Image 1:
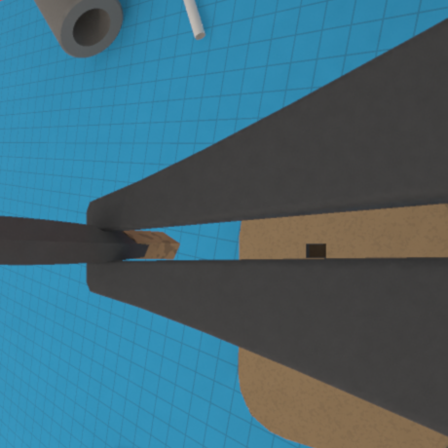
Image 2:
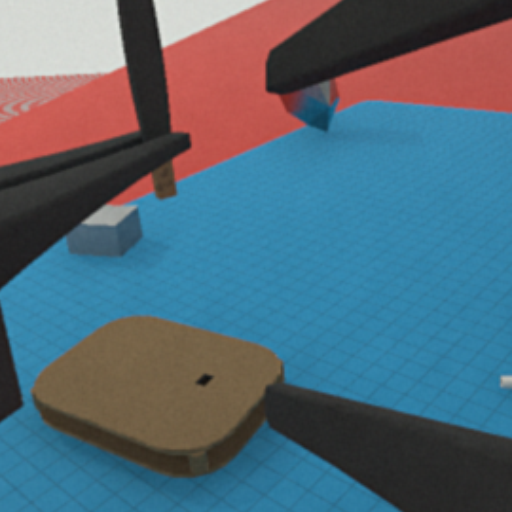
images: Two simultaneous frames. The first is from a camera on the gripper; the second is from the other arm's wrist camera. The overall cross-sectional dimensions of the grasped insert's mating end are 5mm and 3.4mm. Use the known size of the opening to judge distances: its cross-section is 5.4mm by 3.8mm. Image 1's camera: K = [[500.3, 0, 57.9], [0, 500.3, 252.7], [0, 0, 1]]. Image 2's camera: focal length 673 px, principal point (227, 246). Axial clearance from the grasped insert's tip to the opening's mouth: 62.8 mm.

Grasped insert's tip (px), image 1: (168, 245)
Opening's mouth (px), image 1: (315, 250)
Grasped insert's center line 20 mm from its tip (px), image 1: (88, 242)
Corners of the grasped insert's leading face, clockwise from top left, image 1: (163, 231), (181, 243), (174, 259), (157, 247)
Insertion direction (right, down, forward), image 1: [0.82, 0.02, 0.58]
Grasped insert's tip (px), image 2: (166, 196)
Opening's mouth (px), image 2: (204, 379)
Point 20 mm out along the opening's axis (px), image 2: (196, 325)
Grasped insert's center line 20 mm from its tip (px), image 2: (154, 123)
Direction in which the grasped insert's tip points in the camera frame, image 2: [0.11, 0.90, 0.43]
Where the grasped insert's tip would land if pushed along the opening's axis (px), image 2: (196, 387)
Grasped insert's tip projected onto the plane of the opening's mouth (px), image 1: (331, 251)
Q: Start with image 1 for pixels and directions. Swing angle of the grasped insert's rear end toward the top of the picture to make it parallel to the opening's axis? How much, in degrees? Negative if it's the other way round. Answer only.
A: 0
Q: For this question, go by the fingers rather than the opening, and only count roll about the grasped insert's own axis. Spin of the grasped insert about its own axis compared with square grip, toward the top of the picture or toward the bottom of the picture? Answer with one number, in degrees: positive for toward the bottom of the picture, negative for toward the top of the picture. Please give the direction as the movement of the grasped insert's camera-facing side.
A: 30
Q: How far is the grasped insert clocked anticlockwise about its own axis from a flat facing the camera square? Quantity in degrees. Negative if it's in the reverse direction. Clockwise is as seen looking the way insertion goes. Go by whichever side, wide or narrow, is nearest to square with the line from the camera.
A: -26
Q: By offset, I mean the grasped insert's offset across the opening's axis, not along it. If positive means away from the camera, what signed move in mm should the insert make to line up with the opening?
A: +4 mm
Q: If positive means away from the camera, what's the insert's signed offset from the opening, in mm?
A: -4 mm
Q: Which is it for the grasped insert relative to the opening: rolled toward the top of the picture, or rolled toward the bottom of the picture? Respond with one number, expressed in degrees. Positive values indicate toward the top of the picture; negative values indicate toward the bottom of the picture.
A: -29
